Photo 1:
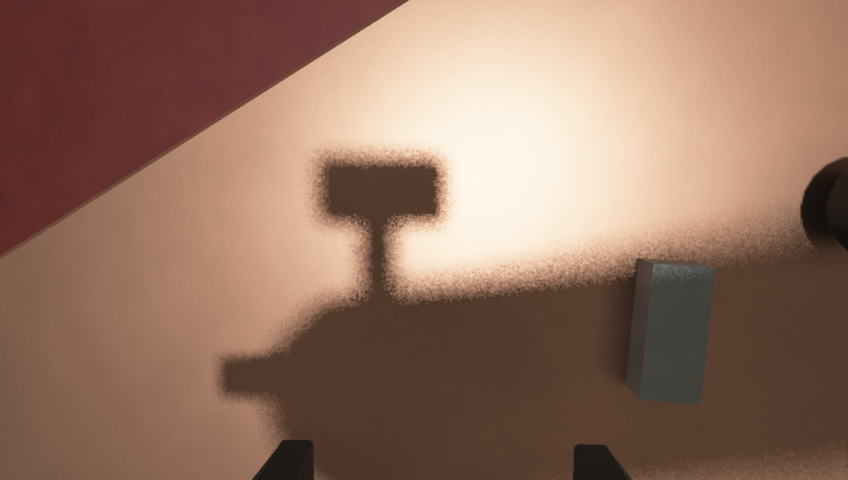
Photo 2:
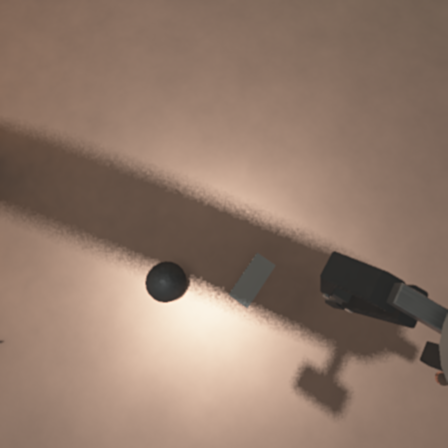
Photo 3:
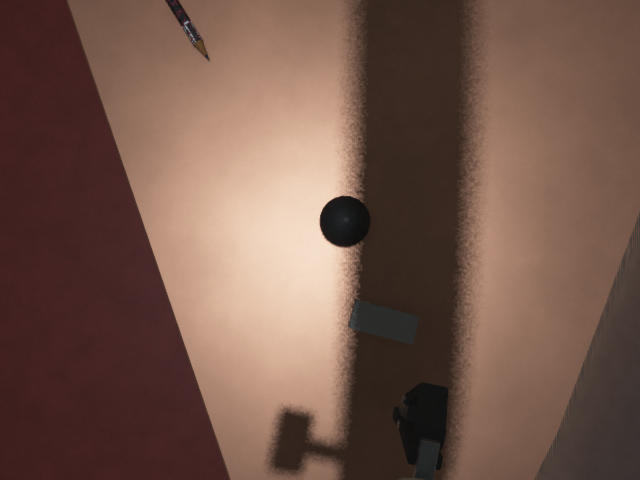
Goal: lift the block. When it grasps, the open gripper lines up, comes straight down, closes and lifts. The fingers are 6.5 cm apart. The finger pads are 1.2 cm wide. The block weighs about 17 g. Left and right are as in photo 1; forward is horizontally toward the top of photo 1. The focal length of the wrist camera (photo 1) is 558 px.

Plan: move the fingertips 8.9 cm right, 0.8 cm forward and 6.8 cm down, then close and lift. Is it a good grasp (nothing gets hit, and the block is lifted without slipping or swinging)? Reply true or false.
false

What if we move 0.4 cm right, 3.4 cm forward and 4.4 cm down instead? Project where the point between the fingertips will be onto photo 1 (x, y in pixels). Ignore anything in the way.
(456, 300)

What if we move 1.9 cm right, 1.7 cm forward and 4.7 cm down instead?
(498, 350)
